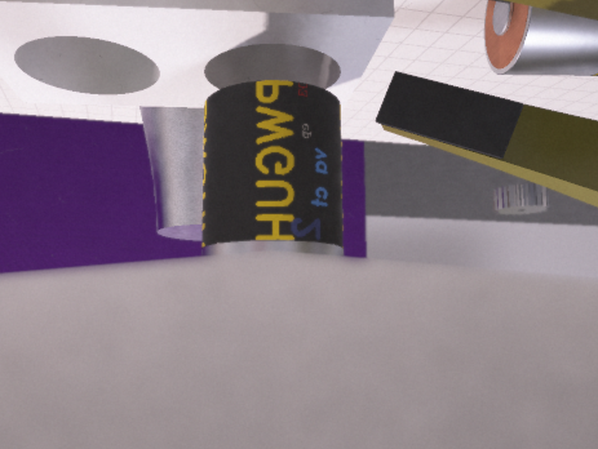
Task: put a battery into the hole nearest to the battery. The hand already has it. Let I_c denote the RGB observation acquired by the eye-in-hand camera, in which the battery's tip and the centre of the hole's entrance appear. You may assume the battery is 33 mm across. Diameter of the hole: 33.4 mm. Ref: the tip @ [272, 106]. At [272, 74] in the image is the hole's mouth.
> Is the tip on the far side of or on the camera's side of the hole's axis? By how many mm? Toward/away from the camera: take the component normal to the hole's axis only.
0.1 mm to the camera's side
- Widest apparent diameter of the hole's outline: 136 px
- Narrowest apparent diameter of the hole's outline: 56 px
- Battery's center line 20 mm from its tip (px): [272, 186]
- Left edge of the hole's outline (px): [204, 74]
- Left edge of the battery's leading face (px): [204, 106]
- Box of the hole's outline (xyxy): [204, 43, 340, 99]
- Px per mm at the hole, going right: 4.1
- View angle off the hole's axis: 67 deg
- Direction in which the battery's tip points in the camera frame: [0.00, -0.99, 0.15]
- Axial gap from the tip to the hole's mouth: 8.1 mm
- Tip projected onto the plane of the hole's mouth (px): [272, 74]
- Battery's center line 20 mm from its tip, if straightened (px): [272, 186]
